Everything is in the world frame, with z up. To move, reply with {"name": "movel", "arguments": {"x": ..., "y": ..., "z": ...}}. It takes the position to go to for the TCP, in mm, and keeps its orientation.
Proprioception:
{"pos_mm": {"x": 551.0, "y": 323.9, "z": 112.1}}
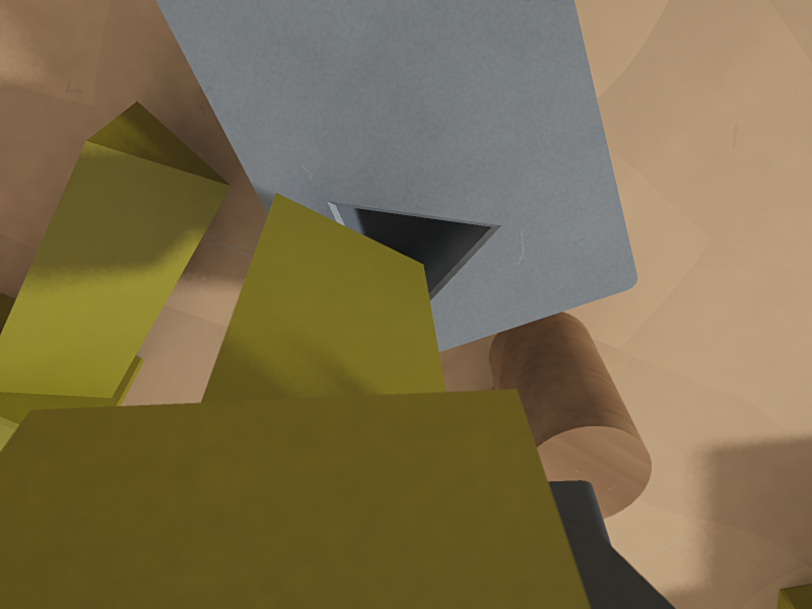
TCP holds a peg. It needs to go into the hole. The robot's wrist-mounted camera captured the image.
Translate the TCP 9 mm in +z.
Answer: {"name": "movel", "arguments": {"x": 551.0, "y": 323.9, "z": 121.1}}
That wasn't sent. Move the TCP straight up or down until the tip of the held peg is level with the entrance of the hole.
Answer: {"name": "movel", "arguments": {"x": 551.0, "y": 323.9, "z": 103.3}}
